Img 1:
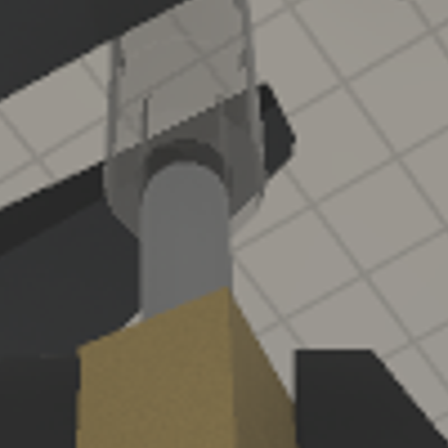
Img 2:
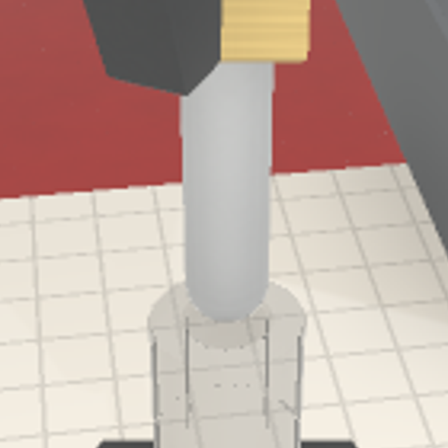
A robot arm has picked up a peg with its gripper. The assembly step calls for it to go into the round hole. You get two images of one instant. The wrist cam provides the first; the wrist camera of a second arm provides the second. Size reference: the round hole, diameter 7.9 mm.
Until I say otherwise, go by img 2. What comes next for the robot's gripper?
It's lined up and straight, so push it straight in.
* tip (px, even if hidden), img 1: x=185, y=184
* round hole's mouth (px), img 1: x=184, y=181
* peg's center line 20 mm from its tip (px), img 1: x=187, y=307
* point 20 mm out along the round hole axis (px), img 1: x=187, y=303
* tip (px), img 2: x=226, y=312
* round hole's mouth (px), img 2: x=227, y=319
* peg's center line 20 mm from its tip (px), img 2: x=226, y=126
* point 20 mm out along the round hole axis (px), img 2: x=227, y=134
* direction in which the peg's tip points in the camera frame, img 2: [0.00, 0.79, 0.61]
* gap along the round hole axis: 0.8 mm
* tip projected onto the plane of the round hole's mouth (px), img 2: x=226, y=319
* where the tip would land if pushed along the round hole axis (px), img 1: x=185, y=180
